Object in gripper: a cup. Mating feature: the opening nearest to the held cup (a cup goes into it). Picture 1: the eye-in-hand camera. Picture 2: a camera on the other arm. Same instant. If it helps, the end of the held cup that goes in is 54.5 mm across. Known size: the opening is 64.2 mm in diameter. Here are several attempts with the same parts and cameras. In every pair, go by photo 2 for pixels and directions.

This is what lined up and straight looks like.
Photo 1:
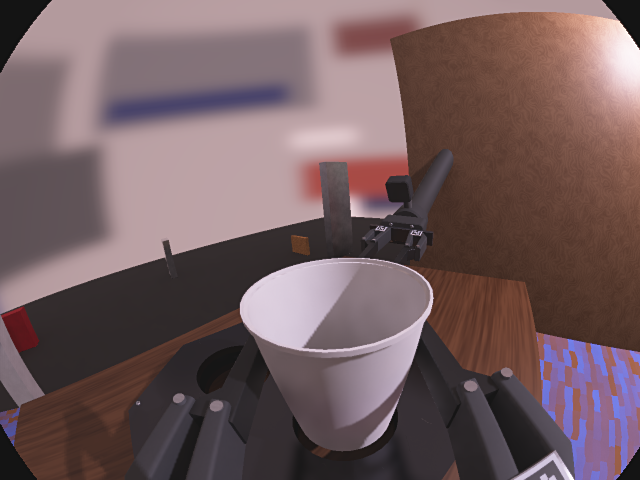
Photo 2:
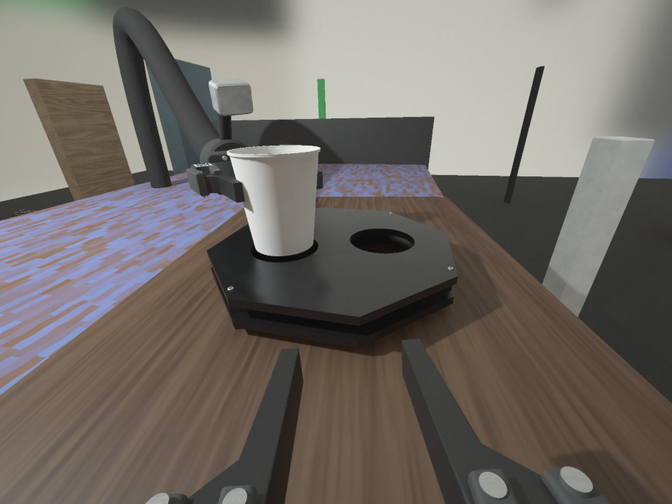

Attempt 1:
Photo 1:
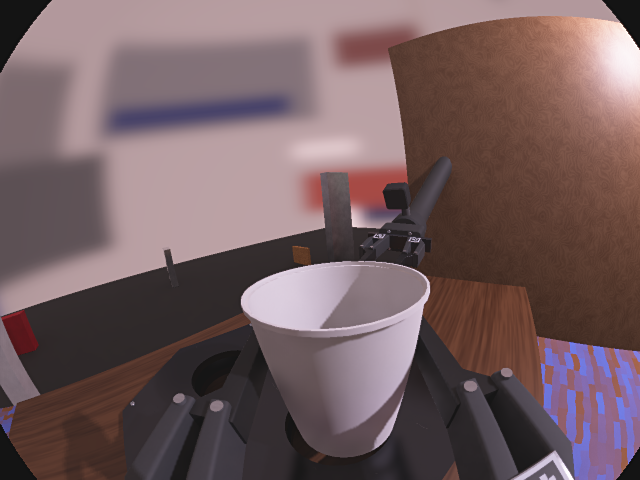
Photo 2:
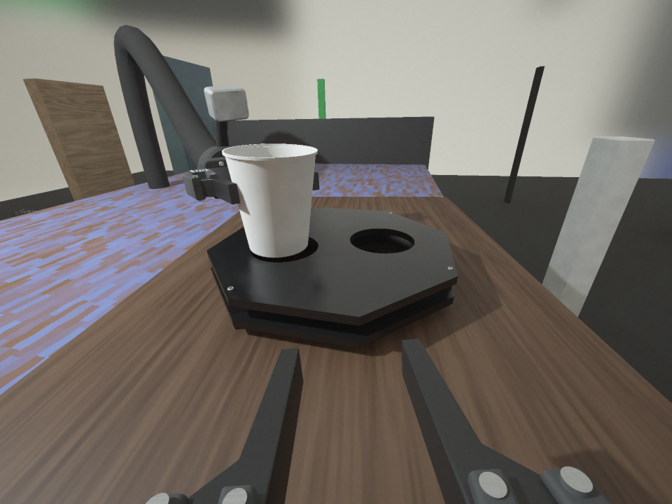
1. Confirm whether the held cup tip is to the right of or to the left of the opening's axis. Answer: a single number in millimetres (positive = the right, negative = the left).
-5.1
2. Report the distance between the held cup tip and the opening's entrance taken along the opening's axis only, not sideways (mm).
3.9 mm

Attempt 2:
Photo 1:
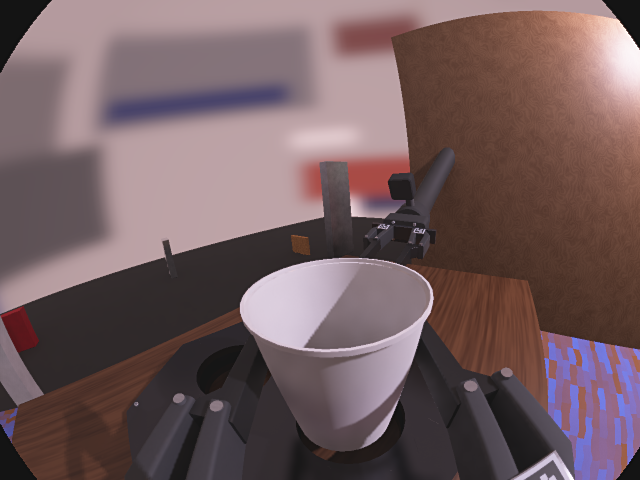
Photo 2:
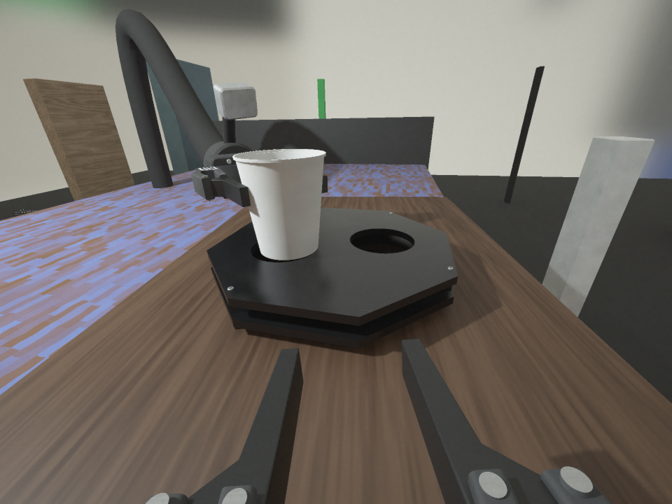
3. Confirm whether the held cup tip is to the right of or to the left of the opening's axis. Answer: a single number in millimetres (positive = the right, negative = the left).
4.3
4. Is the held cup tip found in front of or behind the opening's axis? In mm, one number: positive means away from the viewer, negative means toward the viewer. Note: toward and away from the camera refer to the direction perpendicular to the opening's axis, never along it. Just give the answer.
-1.7
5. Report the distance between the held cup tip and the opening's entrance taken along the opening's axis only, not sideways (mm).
0.2 mm

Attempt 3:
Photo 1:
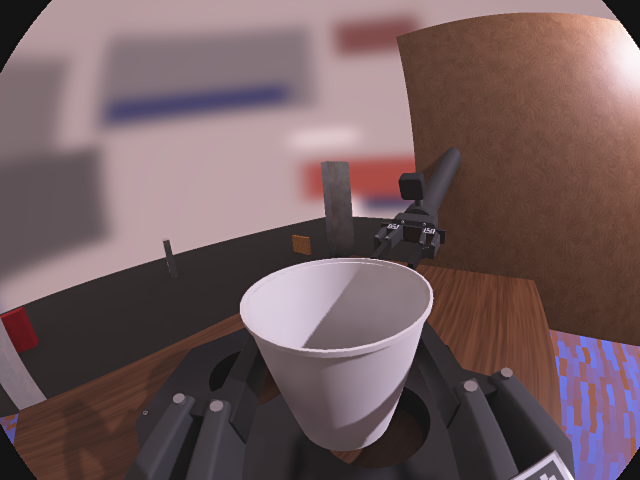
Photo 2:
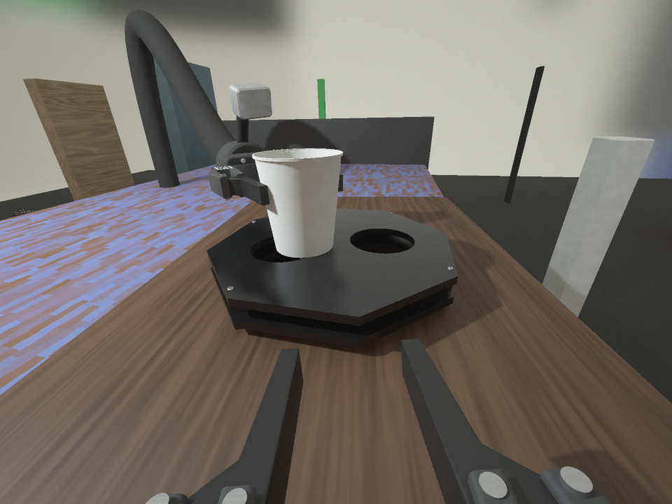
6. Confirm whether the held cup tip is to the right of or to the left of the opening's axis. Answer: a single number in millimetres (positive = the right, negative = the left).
18.9
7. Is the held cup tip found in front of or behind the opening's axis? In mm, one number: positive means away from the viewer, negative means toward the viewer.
0.1
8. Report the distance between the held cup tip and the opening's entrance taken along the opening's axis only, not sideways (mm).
0.1 mm

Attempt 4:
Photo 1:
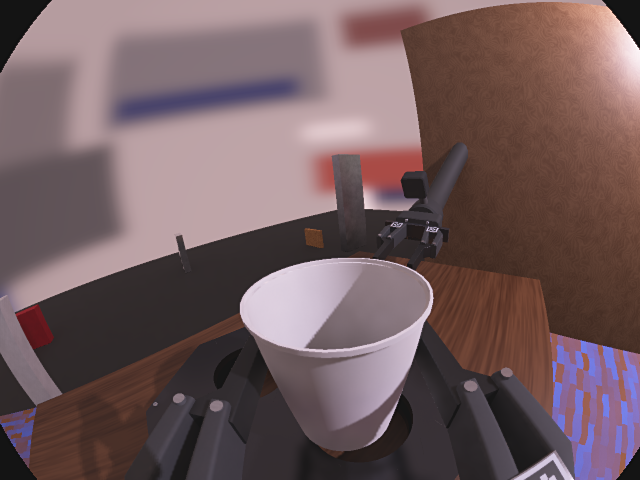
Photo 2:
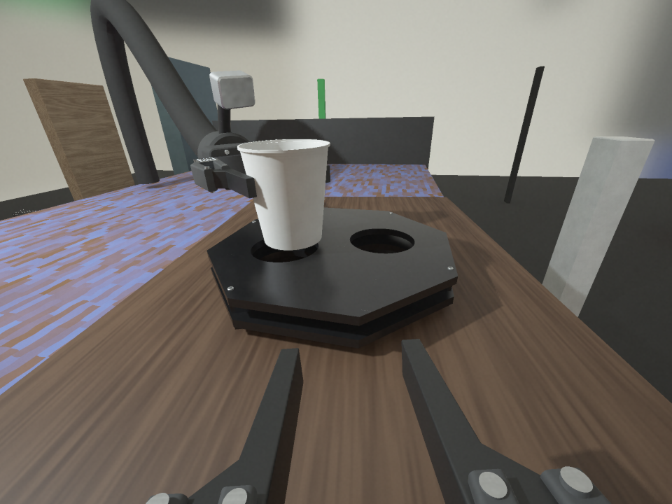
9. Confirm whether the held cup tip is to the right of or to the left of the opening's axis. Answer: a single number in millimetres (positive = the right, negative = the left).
8.8
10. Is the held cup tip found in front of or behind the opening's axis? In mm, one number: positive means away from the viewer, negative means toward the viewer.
4.1
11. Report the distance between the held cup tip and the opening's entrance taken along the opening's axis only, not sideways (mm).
7.5 mm
